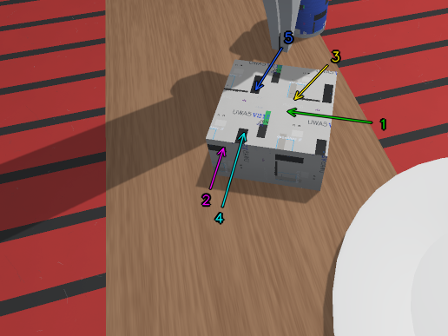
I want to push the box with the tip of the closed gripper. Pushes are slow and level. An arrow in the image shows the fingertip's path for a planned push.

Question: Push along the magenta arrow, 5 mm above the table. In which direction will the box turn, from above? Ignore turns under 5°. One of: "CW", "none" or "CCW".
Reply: CW
